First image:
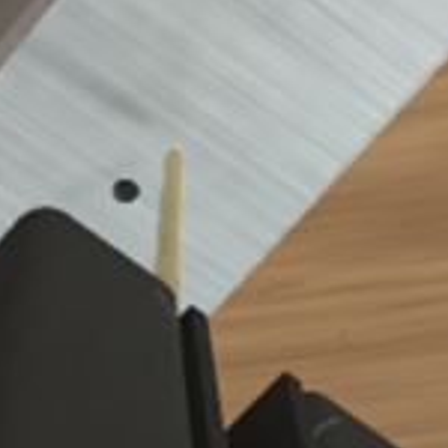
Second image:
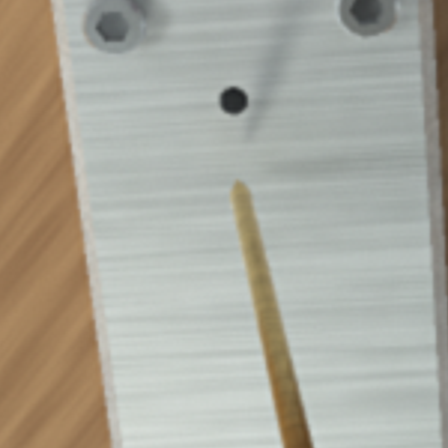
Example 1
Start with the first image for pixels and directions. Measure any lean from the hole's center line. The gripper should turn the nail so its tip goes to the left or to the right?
So the tip goes to the left.
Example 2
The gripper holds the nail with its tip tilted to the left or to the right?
The tip is tilted to the right.
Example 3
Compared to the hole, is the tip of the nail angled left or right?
Right.
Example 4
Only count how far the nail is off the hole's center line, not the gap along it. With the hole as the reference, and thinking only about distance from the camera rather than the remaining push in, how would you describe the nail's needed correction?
Further from the camera
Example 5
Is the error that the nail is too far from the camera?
No
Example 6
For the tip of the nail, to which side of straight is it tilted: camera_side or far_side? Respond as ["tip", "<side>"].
["tip", "far_side"]
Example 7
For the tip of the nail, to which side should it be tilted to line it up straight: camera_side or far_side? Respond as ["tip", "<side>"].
["tip", "camera_side"]
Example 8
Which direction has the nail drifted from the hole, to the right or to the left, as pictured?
It has drifted to the right.
